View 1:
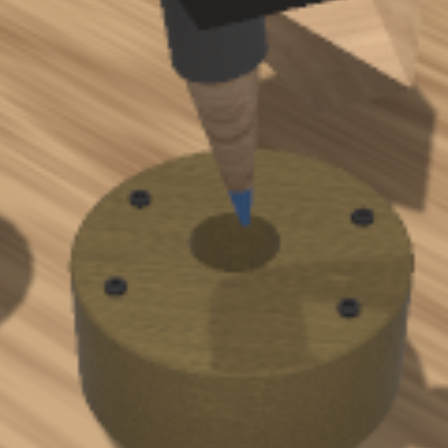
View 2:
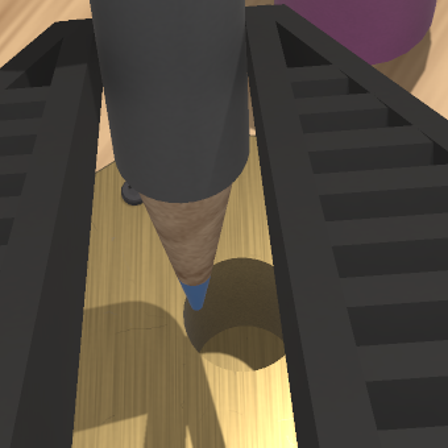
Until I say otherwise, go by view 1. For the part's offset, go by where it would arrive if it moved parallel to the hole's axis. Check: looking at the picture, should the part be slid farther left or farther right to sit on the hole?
Farther left
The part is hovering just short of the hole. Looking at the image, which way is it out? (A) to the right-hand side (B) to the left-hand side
A
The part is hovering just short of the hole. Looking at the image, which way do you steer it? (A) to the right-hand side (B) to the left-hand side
B
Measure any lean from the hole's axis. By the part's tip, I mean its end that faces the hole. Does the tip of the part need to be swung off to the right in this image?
No.
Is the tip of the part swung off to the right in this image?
Yes.
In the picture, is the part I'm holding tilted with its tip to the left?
No
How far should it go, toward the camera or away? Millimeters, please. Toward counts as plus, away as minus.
-7 mm
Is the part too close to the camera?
Yes.
